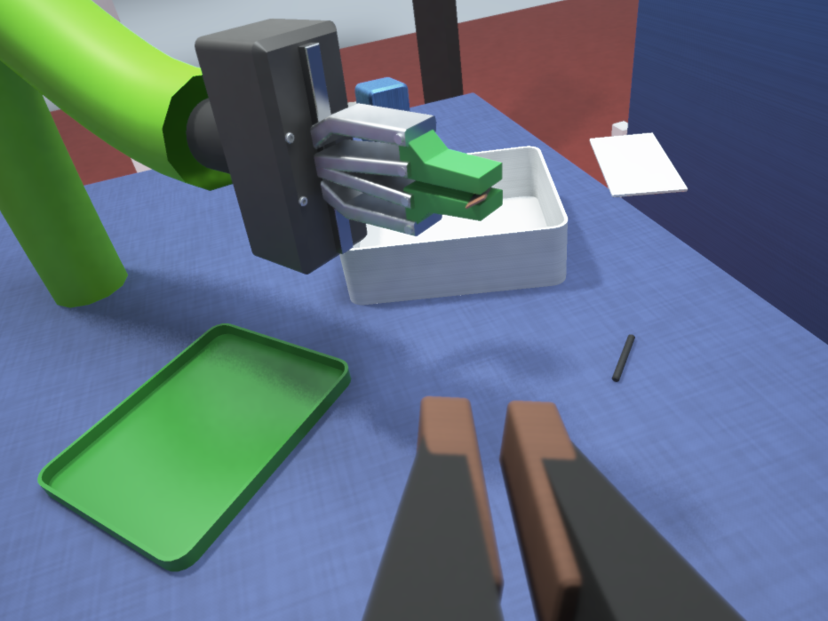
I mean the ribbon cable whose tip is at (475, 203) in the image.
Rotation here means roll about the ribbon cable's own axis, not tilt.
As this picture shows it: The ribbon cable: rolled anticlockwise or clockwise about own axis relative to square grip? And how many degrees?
31 degrees anticlockwise
